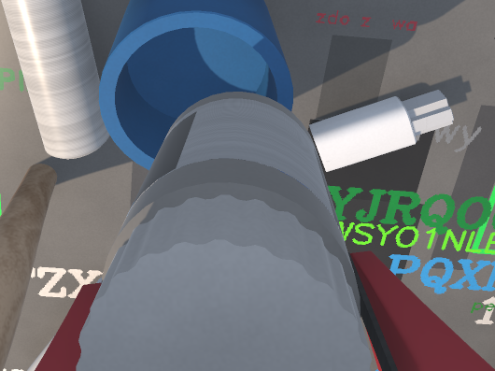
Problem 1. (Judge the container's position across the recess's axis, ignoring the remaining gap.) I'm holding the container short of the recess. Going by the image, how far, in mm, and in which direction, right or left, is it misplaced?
10 mm, right

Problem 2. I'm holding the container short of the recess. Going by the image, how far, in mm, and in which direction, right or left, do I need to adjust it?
10 mm, left

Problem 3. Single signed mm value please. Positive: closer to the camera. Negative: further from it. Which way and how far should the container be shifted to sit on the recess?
11

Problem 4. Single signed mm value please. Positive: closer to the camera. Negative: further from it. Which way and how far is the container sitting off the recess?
-11

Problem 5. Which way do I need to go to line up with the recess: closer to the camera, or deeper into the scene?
Closer to the camera.

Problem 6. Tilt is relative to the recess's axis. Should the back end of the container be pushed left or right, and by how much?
Right, 5°

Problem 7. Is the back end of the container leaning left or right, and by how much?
Left, 5°

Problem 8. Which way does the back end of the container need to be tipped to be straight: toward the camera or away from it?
The back end needs to be tipped away from the camera.

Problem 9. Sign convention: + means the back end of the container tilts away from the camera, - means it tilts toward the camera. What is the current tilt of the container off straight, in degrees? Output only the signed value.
-15

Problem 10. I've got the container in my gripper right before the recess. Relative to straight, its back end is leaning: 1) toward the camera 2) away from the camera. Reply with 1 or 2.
1
